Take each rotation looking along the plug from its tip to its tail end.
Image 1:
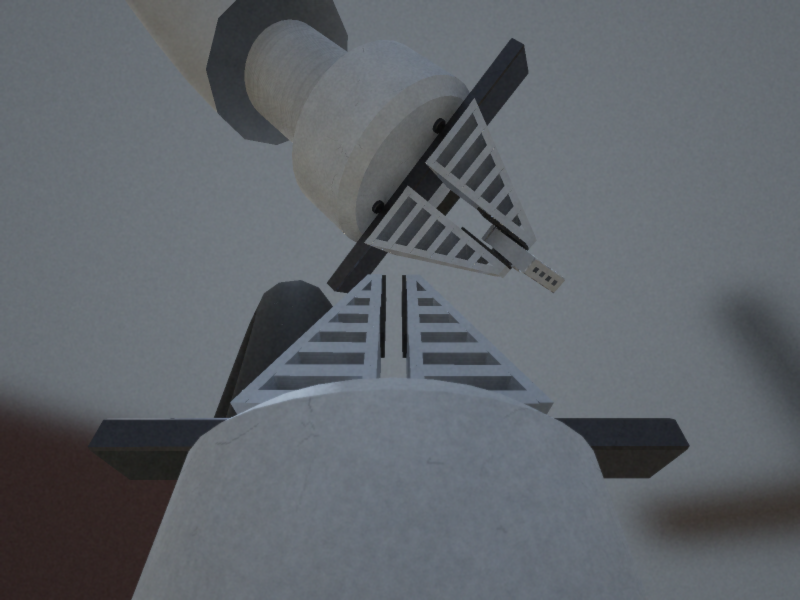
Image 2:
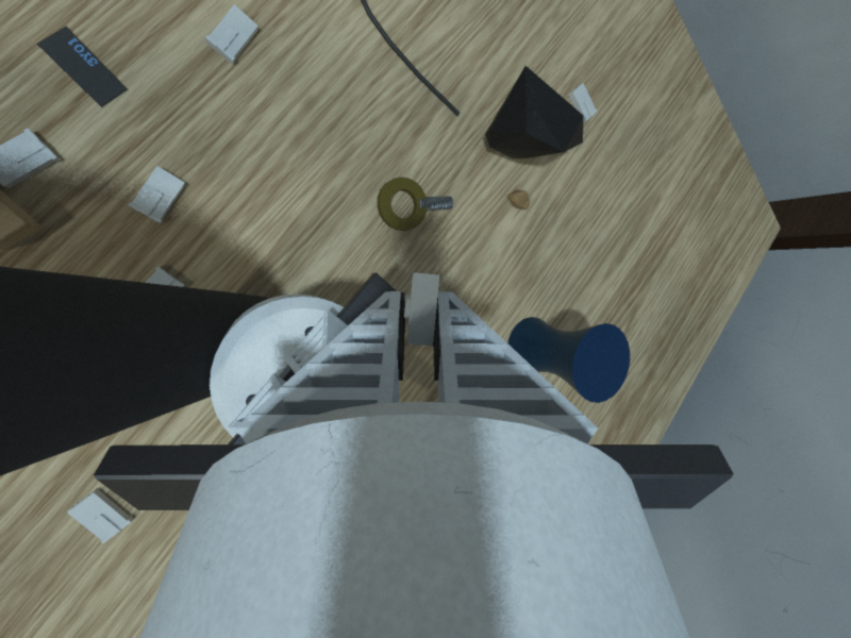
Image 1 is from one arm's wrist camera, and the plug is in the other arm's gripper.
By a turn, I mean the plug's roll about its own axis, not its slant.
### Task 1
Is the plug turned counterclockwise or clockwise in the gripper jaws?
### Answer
Counterclockwise
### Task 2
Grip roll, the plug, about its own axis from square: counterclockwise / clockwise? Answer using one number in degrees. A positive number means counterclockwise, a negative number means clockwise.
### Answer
+5
